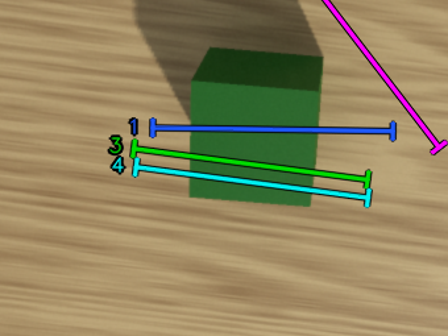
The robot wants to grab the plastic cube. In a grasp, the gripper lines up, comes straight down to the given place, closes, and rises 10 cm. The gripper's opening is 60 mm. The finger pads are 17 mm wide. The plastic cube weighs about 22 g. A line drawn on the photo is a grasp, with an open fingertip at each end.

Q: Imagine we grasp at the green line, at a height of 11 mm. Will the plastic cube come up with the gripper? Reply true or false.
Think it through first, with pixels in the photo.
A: Open fingertips: [133, 148] and [367, 179]
Way in: clear.
The fingers overlap it by 18 mm from their tips.
Width at the pads: 28 mm
Once gripped, the pads press on it head-on.
Weight: about 22 g
Center of mass: [258, 124], 12 mm horizontally from the middle of where it's gripped
The pads can hold that.
Answer: true
